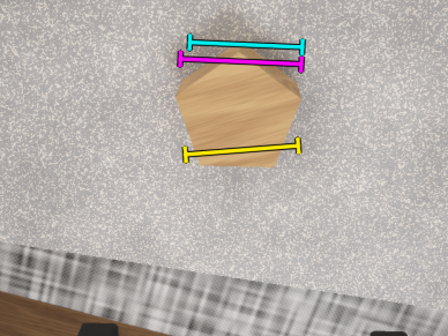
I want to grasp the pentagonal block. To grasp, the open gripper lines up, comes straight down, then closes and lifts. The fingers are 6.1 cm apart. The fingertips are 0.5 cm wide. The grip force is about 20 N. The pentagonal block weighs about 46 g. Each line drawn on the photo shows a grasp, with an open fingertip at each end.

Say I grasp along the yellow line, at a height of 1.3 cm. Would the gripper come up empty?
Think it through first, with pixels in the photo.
Open fingertips: [185, 154] and [298, 145]
Way in: clear.
The fingers overlap it by 1.7 cm from their tips.
Width at the pads: 4.1 cm
Once gripped, the pads press on it about 20° from head-on.
Weight: about 46 g
Center of mass: [238, 108], 2.5 cm horizontally from the middle of where it's gripped
The pads can hold that.
Answer: No
